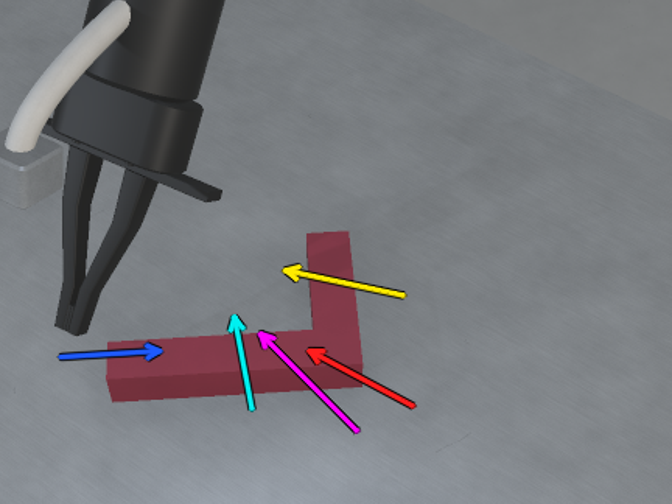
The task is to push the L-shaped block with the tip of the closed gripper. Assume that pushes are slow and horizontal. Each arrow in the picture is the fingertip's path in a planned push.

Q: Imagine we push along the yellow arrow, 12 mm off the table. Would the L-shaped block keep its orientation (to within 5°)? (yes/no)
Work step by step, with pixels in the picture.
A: The push goes from (403, 295) to (285, 270).
In the picture, it goes mostly left.
The center of mass is at (268, 339).
The push's line passes above the center of mass.
Pushing left, above the center of mass, turns it counterclockwise.
Answer: no
